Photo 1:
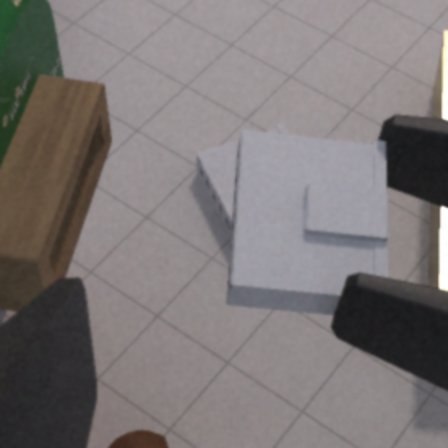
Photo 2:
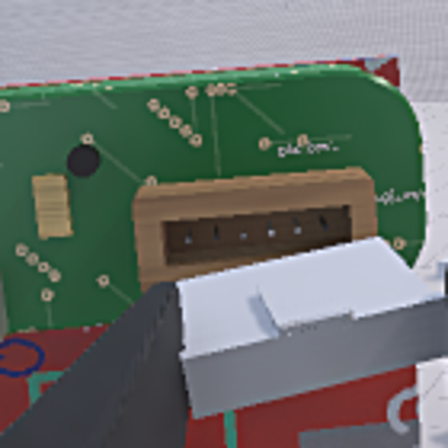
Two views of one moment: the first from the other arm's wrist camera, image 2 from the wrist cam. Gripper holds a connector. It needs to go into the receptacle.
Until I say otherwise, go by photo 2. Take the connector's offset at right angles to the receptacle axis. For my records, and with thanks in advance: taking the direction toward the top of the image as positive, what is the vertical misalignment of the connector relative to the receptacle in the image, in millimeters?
-1.1 mm

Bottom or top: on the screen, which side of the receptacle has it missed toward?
bottom

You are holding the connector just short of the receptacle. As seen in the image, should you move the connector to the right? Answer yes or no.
No

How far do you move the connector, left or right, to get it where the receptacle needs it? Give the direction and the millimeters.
1.8 mm left

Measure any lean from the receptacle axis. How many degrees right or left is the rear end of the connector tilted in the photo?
8° right.

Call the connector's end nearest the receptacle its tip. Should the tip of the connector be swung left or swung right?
It should be swung right.

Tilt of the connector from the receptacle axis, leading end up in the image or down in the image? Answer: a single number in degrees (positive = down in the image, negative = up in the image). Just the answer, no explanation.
-6

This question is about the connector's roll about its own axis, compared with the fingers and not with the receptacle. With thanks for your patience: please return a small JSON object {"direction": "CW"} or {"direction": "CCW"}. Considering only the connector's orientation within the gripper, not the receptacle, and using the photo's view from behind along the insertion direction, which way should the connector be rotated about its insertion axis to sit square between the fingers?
{"direction": "CW"}

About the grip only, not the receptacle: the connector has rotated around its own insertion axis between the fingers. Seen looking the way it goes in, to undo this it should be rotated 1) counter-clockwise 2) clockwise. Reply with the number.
2

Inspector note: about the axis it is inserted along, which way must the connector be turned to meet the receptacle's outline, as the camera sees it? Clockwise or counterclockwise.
clockwise

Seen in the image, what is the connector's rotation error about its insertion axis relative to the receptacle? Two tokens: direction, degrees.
anticlockwise 5
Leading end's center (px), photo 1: (233, 214)
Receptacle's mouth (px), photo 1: (78, 196)
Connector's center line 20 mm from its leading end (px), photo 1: (359, 227)
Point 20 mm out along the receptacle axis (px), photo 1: (204, 214)
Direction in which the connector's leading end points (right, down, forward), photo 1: [-0.99, -0.11, -0.12]
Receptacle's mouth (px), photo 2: (257, 236)
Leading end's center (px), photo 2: (278, 282)
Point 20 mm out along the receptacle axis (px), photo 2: (263, 267)
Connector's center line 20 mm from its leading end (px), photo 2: (314, 343)
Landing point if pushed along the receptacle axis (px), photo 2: (270, 242)
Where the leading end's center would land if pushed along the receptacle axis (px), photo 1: (82, 192)
